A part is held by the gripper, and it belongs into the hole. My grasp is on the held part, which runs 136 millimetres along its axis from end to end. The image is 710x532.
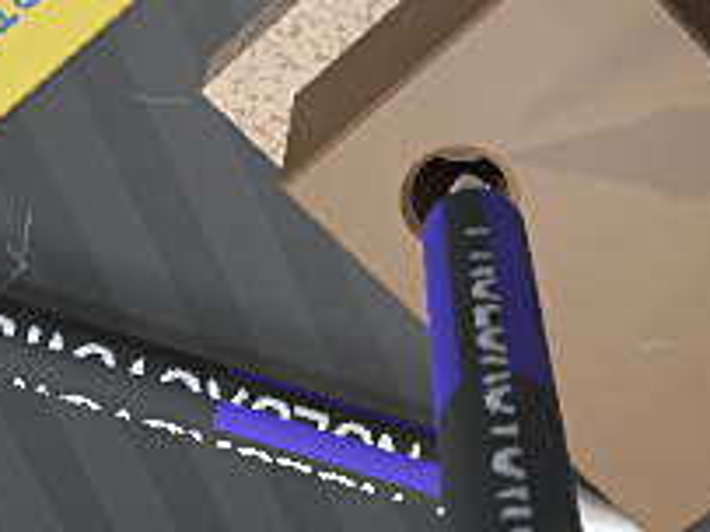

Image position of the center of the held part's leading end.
x=465, y=174
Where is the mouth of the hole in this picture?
x=459, y=200
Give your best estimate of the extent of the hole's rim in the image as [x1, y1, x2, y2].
[410, 155, 509, 244]
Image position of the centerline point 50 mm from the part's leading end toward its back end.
x=489, y=349
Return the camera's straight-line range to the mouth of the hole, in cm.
27.6 cm
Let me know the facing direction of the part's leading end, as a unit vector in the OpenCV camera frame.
[0.02, -0.47, 0.88]
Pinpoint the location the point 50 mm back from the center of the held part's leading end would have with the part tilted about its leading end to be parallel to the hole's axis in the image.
x=458, y=410
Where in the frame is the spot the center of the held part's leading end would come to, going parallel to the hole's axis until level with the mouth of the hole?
x=466, y=153
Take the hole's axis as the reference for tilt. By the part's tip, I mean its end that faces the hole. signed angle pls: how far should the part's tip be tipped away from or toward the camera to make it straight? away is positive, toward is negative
-7°
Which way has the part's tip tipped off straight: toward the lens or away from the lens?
Away from the lens, by 7°.
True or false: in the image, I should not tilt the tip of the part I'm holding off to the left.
True
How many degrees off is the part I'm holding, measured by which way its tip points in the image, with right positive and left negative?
-3°
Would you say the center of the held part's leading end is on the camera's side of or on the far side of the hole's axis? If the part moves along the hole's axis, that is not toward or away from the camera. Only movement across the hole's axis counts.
camera's side
